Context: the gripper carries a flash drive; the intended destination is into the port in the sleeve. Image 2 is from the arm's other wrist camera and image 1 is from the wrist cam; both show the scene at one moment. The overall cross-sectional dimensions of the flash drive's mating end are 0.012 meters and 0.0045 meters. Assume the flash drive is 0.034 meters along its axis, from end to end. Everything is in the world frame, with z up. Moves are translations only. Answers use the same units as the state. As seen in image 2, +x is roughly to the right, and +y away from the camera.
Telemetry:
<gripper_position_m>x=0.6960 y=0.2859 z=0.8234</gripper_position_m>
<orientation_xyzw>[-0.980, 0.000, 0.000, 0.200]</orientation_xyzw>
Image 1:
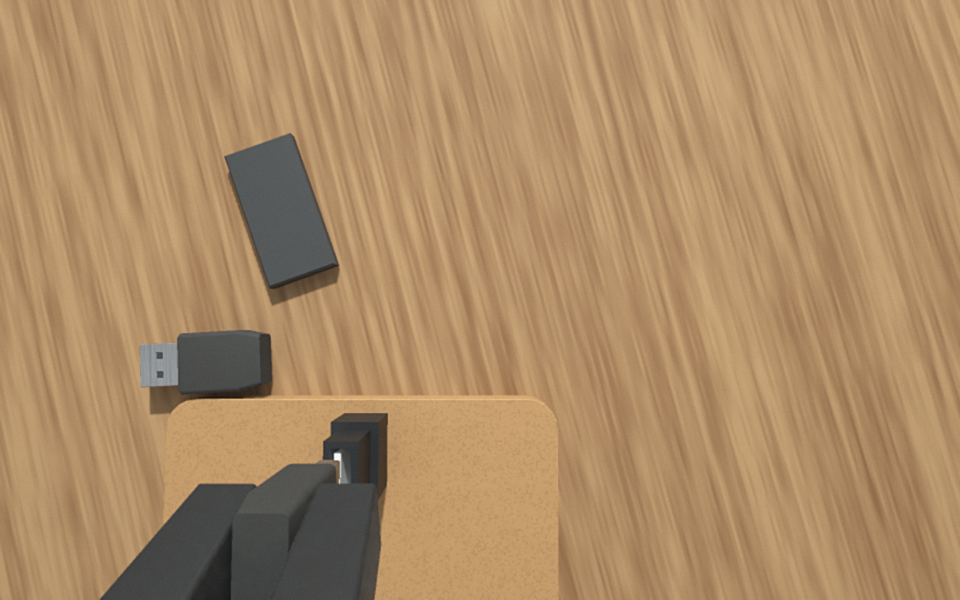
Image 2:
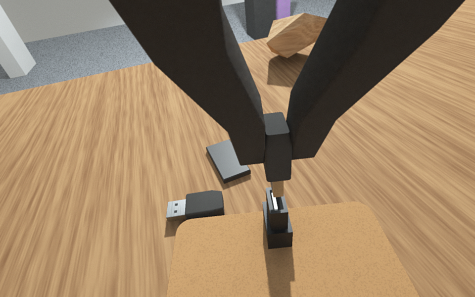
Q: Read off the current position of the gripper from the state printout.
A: x=0.6960 y=0.2859 z=0.8234

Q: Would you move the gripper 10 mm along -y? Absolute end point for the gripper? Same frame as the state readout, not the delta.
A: x=0.6960 y=0.2759 z=0.8234

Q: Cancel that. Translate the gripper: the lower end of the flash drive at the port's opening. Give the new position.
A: x=0.6960 y=0.2860 z=0.8147
